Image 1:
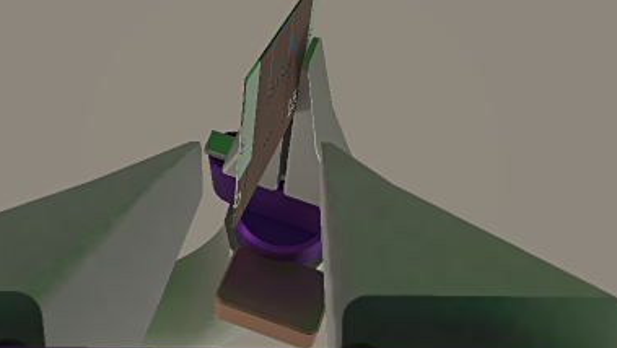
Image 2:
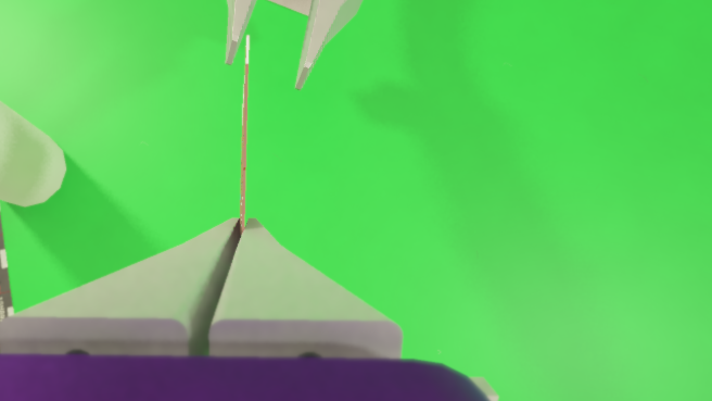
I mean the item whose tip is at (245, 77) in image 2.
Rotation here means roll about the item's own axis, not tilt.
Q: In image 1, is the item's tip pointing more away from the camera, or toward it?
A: toward
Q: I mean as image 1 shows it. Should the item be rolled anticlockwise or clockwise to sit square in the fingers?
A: clockwise
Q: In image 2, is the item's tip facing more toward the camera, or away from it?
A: away
